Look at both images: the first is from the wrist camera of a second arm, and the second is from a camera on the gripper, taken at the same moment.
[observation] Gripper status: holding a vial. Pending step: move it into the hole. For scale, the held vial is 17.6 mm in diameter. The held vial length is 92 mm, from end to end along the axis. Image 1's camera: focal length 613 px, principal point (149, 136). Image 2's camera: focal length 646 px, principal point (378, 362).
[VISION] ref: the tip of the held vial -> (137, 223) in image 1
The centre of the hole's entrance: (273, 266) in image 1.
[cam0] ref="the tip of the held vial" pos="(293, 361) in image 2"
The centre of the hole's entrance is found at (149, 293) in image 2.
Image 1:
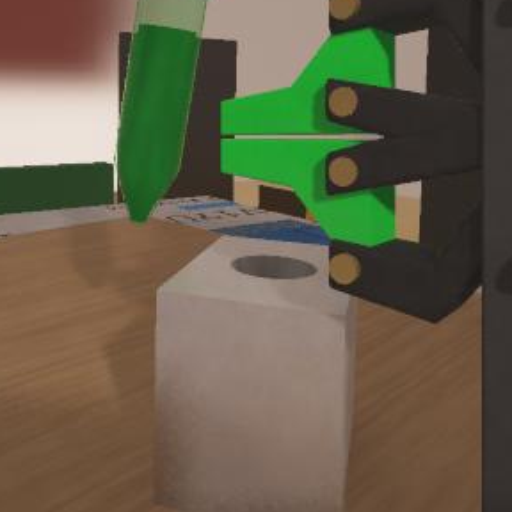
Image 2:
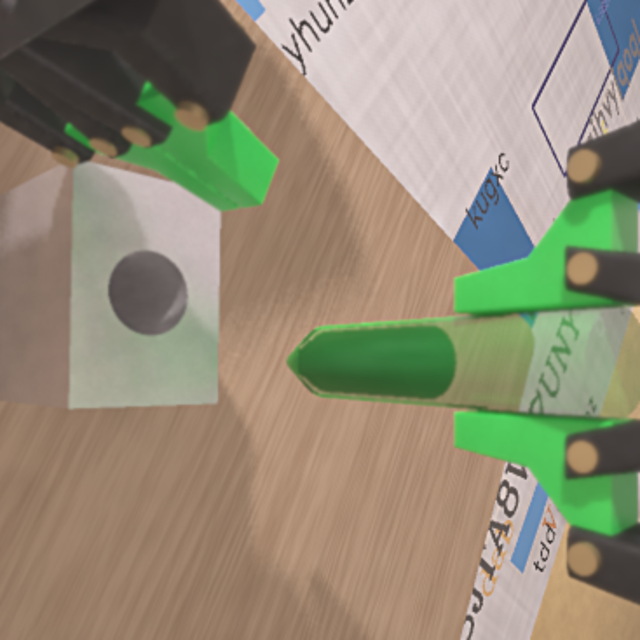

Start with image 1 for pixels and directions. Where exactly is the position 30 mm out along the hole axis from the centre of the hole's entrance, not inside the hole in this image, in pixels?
(276, 131)
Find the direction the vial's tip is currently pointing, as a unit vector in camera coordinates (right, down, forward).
[-0.15, 0.98, 0.11]
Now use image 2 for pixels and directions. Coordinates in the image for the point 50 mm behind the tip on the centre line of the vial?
(424, 362)
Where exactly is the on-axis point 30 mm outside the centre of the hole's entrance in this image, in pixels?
(228, 281)
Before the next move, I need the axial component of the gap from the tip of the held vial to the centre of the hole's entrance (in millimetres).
3.5 mm
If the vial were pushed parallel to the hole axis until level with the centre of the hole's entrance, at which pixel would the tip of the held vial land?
(284, 361)
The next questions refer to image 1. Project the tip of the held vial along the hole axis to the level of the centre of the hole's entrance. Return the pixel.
(137, 236)
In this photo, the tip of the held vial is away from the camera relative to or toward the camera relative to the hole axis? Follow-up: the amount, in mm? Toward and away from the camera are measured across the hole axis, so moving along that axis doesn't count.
Away, 24.8 mm
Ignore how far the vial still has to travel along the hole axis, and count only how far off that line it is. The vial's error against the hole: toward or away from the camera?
Away
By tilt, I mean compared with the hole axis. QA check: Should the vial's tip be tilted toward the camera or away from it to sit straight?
The tip should be tilted 2° toward the camera.
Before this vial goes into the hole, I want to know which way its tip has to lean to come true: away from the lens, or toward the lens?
Toward the lens
